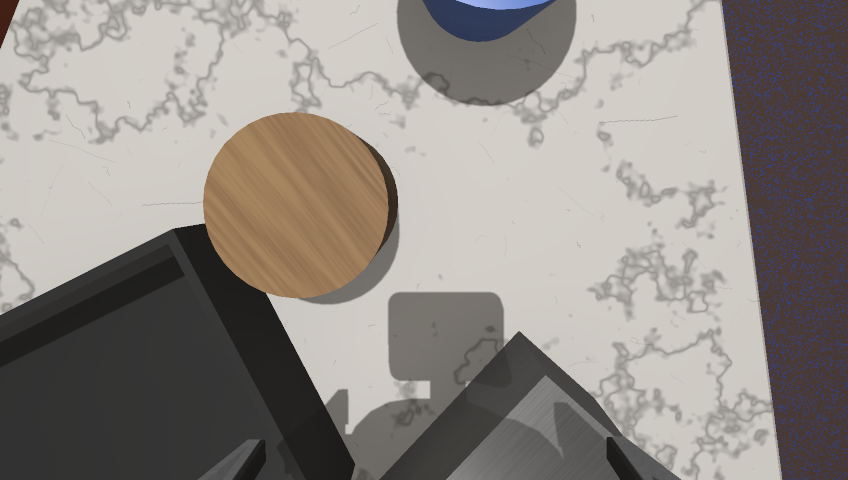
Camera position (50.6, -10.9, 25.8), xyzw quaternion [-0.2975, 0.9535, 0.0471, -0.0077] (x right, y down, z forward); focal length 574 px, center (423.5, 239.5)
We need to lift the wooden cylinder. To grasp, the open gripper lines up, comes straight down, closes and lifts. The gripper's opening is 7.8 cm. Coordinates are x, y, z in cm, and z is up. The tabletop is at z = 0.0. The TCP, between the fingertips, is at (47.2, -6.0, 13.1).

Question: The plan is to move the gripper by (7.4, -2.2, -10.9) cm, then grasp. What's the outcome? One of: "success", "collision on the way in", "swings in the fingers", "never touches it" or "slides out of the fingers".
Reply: success
